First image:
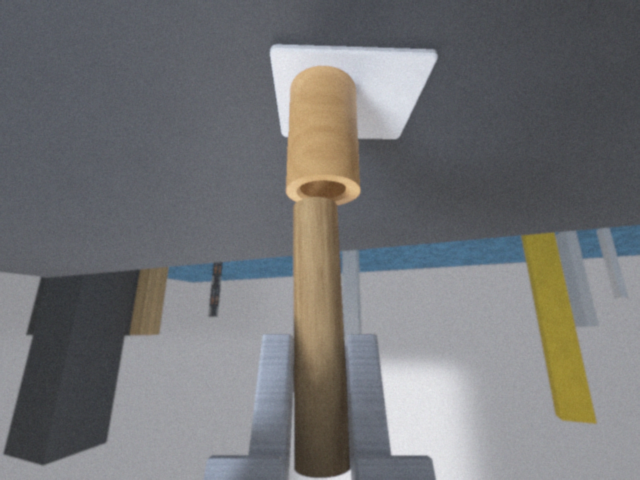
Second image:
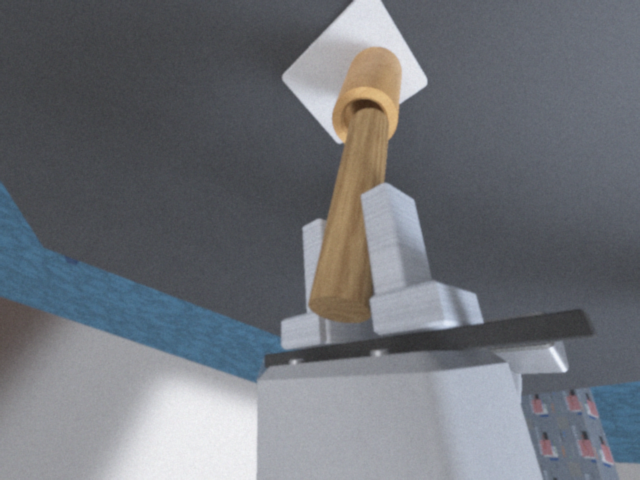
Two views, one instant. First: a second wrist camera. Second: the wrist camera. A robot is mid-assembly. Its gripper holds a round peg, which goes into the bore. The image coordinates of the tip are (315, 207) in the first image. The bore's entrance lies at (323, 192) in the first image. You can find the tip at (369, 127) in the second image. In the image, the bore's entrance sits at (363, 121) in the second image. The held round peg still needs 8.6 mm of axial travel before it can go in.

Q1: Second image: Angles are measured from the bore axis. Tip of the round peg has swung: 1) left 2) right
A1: 1
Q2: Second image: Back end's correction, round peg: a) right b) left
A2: b
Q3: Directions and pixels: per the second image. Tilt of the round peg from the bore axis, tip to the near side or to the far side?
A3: near side
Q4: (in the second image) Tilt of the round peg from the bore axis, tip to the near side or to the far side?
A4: near side
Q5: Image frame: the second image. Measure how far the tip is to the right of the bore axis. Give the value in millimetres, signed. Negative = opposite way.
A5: 4
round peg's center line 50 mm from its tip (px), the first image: (318, 312)
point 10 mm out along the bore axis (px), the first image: (323, 211)
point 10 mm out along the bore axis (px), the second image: (361, 130)
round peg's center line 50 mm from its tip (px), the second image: (358, 193)
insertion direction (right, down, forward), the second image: [0.21, -0.75, 0.62]
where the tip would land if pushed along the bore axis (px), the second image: (370, 119)
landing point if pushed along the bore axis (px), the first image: (315, 191)
